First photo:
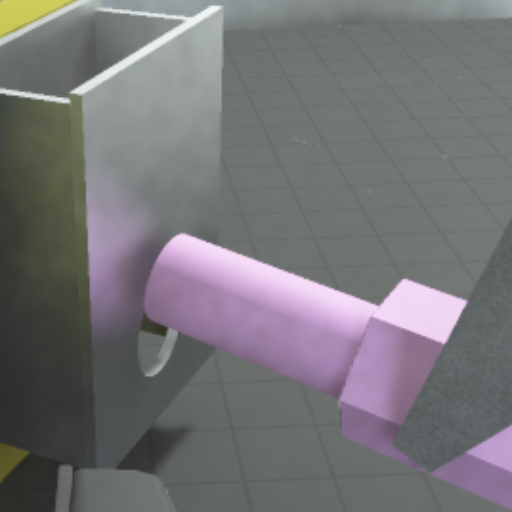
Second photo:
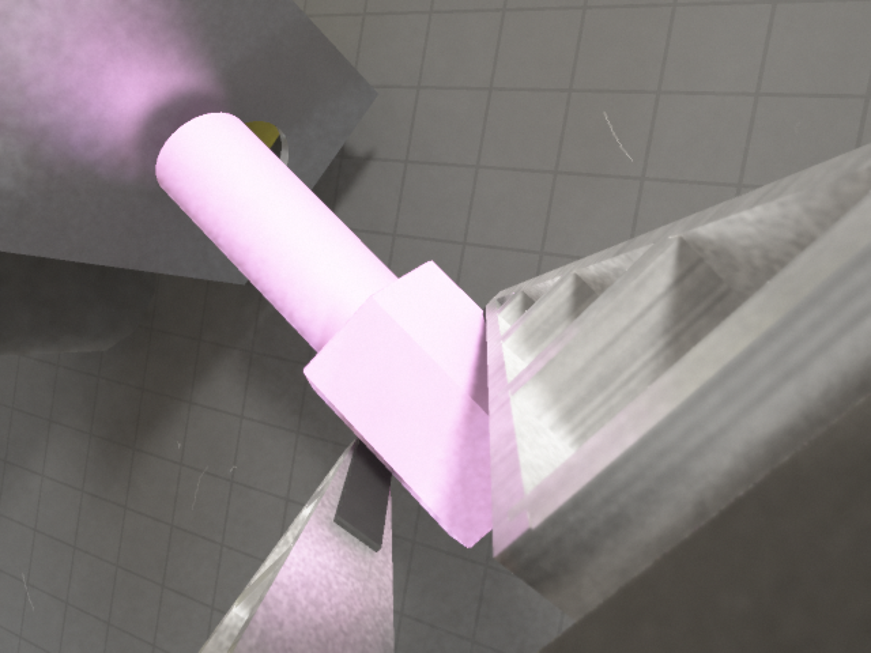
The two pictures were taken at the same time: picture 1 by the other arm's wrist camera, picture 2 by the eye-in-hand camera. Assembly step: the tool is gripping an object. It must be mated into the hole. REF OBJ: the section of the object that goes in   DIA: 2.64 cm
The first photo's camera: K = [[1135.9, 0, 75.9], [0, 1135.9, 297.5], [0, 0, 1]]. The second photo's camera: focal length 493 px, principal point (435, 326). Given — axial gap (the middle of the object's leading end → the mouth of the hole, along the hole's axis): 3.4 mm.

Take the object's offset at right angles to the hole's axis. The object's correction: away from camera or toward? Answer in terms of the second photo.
Away from the camera.
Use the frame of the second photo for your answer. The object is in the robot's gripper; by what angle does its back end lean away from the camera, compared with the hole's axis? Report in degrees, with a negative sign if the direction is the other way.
7.9
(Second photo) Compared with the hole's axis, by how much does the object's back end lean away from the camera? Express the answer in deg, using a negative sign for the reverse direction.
7.9
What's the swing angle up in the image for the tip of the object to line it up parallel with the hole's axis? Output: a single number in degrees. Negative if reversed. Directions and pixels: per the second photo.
-2.7
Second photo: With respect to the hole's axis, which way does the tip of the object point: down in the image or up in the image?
Up
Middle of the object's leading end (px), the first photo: (168, 277)
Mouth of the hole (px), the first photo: (160, 327)
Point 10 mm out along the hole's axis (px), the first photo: (191, 335)
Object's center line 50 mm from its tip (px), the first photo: (331, 341)
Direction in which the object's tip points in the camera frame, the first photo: [-0.82, -0.35, 0.45]
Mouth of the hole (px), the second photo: (247, 168)
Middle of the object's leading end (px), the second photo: (204, 157)
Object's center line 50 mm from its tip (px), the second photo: (337, 293)
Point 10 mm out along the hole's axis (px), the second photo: (269, 187)
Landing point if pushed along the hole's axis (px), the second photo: (196, 149)
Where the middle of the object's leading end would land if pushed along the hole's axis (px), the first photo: (157, 275)
